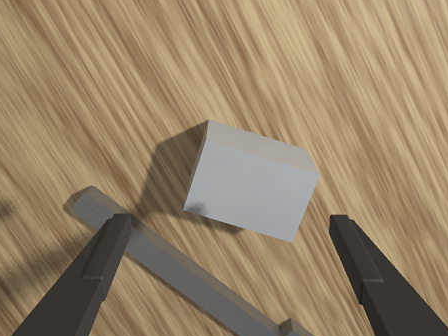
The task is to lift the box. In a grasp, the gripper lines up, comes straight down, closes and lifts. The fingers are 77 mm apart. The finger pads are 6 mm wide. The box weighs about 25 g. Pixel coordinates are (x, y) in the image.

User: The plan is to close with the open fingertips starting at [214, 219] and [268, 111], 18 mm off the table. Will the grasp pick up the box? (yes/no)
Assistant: yes
